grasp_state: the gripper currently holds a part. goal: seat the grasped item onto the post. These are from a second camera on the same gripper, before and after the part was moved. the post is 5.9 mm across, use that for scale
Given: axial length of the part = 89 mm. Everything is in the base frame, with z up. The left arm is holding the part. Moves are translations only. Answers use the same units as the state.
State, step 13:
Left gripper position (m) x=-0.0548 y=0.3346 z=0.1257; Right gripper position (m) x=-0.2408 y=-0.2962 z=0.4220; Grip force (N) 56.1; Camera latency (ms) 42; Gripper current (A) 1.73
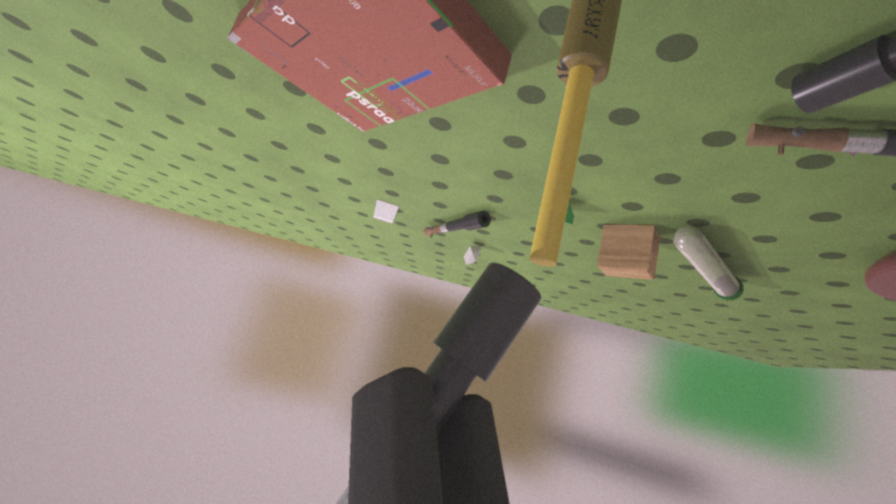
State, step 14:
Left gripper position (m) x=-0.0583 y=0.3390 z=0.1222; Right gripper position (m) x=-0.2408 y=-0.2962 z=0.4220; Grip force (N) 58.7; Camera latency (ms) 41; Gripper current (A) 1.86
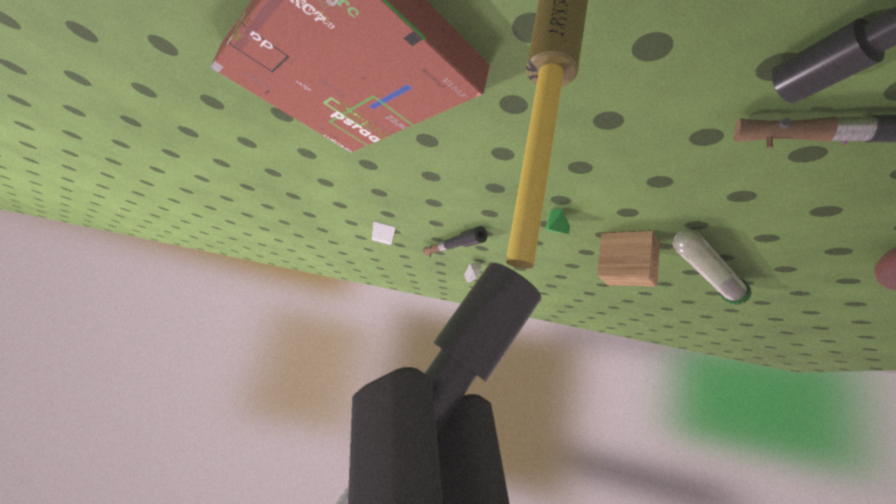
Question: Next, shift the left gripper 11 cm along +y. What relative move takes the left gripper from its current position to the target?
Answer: x=0.0000 y=0.1100 z=0.0000

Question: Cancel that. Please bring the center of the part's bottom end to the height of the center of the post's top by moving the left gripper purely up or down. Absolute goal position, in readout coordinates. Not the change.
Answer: x=-0.0583 y=0.3390 z=0.1194

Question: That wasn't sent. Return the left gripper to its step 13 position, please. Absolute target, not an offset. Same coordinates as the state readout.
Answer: x=-0.0548 y=0.3346 z=0.1257
